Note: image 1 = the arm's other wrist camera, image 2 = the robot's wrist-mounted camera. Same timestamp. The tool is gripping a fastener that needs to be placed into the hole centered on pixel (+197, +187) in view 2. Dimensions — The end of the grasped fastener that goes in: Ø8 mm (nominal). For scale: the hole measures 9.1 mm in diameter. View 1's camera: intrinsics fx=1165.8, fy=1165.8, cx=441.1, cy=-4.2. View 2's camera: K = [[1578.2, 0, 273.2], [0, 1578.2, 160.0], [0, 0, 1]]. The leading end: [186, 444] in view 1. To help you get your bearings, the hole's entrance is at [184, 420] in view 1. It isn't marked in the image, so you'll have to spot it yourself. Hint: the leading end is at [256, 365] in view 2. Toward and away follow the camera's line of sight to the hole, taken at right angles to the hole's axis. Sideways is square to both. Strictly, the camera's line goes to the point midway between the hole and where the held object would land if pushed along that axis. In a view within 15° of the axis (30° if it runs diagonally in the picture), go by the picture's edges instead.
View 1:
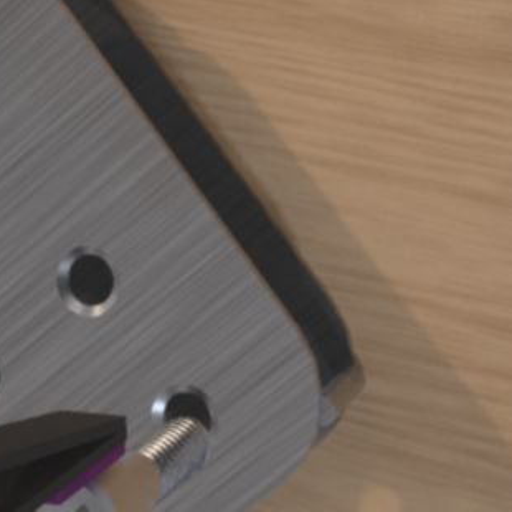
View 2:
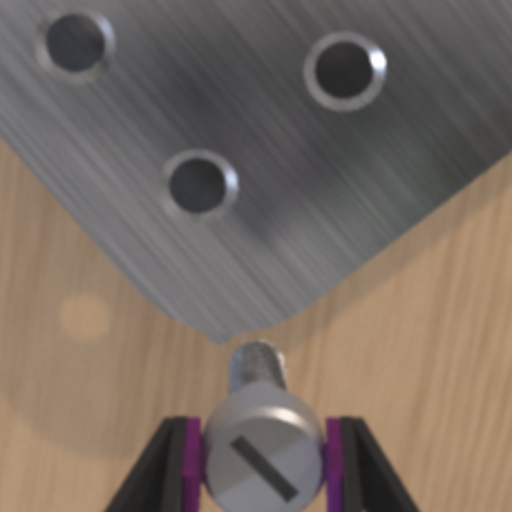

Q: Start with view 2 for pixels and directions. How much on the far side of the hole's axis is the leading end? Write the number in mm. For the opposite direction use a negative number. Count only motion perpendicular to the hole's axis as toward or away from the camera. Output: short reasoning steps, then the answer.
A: View 2: leading end at [256, 365], hole at [197, 187]
View 1: leading end at [186, 444], hole at [184, 420]
Let g be the gap along the axis, d the offset away from view 2's camera, and s the offset to the right in view 2
s ≈ 10.8 mm
In view 2 it looks 22.9 mm out along the axis: 0.28 g + 0.96 d - 0.07 s = 22.9
In view 1 it looks 1.5 mm out along the axis: 0.54 g - 0.61 d - 0.58 s = 1.5
Solving: g = 31.8 mm, d = 15.4 mm
=> +15.4
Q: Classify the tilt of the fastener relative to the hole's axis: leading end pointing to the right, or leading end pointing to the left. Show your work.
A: Leading end at [256, 365]
30 mm back along its center line: [263, 461]
If it were straight, that would be at [254, 462]
The difference has a component of 9.5 px to the right
At about 8.34 px/mm, that's 9.5 / 8.34 = 1.1 mm
Its back end leans asin(1.1 / 30) = 2° that way, so its leading end points to the left
=> Left
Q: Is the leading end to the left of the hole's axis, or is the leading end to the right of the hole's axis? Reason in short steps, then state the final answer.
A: Leading end at [256, 365], hole at [197, 187]
Gap along the axis ≈ 32.1 mm
Pushed straight in, it lands at [258, 286]
Its miss has a component of 69.0 px to the right
Scale that way ≈ 6.39 px/mm
Offset = 69.0 / 6.39 = 10.8 mm
=> Right
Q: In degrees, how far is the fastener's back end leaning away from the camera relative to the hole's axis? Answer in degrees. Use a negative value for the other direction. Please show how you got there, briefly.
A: If it were straight, the fastener would be seen about 23° from end-on
It's seen about 23° from end-on
Its back end leans 23 - 23 = 0°
=> 0
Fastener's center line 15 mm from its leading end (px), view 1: [133, 483]
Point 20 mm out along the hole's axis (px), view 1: [125, 465]
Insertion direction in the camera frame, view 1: [0.24, 0.00, 0.97]
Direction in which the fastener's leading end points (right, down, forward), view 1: [0.24, 0.04, 0.97]
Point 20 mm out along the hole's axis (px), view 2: [191, 226]
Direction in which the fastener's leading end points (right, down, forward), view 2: [-0.04, -0.26, 0.96]
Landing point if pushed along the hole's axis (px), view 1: [274, 372]
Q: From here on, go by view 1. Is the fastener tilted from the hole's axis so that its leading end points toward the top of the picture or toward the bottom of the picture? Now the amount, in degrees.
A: 2° down
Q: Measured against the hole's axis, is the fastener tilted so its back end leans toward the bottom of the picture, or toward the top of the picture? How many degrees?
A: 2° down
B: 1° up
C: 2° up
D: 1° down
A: C
